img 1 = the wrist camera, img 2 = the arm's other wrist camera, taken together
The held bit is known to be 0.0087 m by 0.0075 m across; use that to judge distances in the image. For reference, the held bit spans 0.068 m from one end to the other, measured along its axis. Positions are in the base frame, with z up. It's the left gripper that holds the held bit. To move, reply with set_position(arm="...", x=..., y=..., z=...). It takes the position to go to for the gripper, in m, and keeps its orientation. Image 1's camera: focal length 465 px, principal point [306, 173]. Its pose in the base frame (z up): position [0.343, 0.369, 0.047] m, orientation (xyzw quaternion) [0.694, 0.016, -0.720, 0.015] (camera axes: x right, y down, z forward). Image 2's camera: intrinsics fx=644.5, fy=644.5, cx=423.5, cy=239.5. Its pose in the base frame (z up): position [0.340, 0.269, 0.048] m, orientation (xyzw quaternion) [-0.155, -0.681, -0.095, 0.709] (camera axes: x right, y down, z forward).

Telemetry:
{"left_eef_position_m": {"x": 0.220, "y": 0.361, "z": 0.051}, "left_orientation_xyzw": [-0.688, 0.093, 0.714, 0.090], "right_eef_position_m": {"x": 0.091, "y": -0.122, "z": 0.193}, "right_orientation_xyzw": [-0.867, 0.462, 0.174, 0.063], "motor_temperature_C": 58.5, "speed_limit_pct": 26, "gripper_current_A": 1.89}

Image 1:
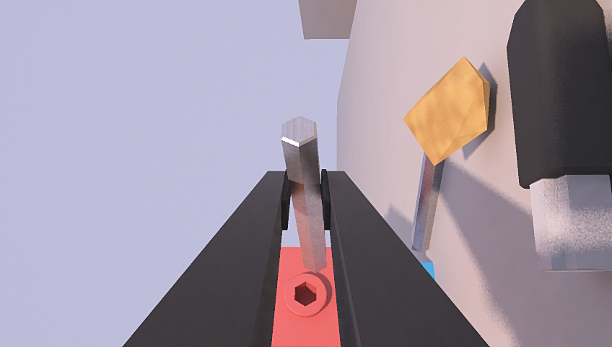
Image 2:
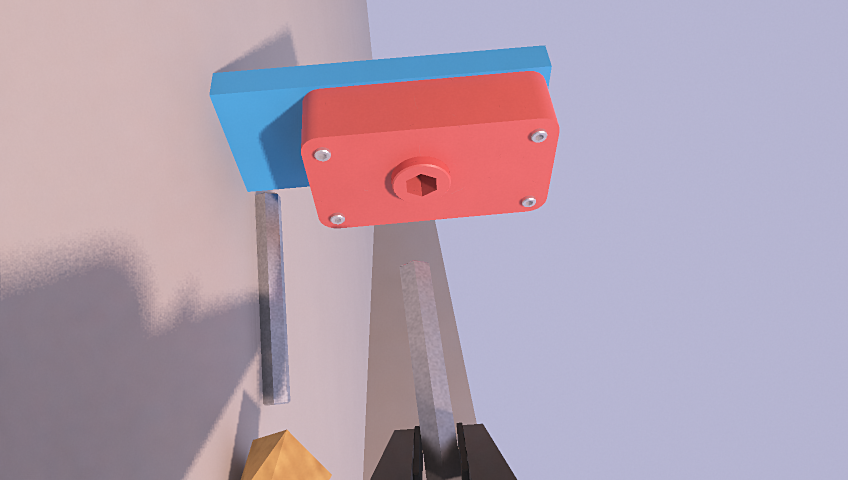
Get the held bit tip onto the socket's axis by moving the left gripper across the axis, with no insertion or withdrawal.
set_position(arm="left", x=0.222, y=0.358, z=0.055)
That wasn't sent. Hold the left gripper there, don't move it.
set_position(arm="left", x=0.220, y=0.361, z=0.051)
